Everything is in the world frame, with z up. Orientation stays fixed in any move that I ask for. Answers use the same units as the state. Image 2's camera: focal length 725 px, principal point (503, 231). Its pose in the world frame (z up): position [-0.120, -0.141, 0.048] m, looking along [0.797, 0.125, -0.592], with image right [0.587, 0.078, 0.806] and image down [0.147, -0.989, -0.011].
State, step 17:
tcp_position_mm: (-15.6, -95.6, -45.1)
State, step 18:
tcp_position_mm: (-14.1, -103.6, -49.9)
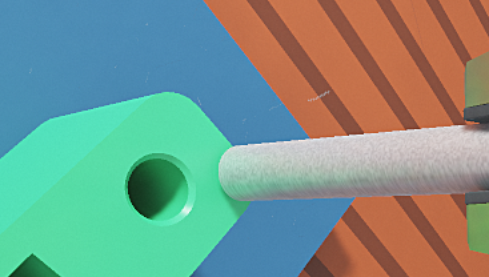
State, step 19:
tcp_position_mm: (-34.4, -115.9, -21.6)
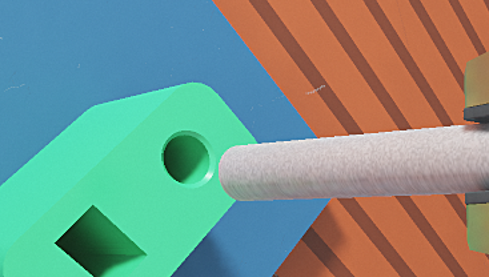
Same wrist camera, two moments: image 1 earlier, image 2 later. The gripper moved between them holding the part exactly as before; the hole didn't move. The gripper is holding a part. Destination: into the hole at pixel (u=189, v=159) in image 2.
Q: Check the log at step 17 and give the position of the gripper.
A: (-15.6, -95.6, -45.1)
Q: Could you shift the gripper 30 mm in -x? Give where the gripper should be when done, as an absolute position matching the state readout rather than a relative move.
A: (-64.4, -115.9, -21.6)
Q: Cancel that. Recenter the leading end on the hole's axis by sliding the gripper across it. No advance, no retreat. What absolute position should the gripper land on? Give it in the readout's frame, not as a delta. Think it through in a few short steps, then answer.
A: Now at (-34.4, -115.9, -21.6)
Move by (5.2, 6.1, 0.0)
x: -34.4 + 5.2 = -29.2
y: -115.9 + 6.1 = -109.8
z: -21.6 + 0.0 = -21.6
Final answer: (-29.2, -109.8, -21.6)
